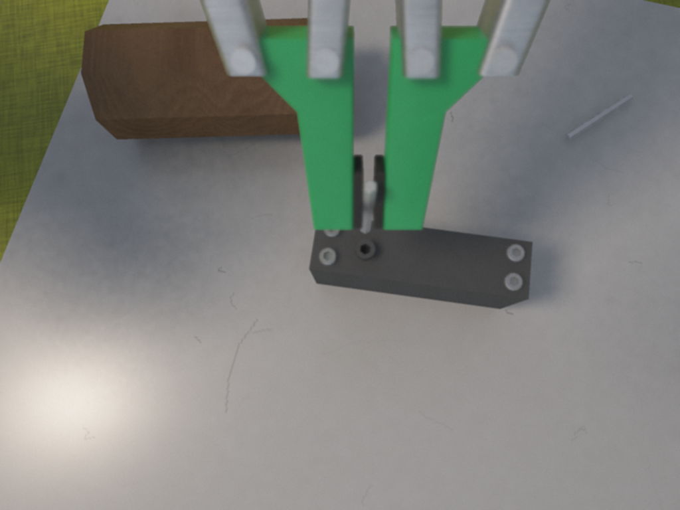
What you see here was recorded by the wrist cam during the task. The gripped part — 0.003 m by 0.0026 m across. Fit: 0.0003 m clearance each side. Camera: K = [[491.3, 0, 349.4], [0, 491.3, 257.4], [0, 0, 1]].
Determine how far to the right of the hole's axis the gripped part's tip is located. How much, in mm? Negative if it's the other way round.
0
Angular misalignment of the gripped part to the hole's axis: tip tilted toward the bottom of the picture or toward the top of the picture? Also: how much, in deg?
Down, 0.8°
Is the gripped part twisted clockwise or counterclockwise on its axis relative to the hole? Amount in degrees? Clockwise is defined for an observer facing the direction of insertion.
Counterclockwise, 8.0°
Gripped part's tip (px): [365, 228]
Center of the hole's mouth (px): [365, 249]
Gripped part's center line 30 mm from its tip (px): [369, 190]
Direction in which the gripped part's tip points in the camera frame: [0.00, 0.22, 0.98]
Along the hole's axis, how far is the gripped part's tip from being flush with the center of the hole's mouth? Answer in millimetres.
Can't tell exactly from nearly end-on: roughly 15 to 32 mm. A side view would help.
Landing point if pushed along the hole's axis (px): [363, 245]
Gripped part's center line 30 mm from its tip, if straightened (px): [367, 192]
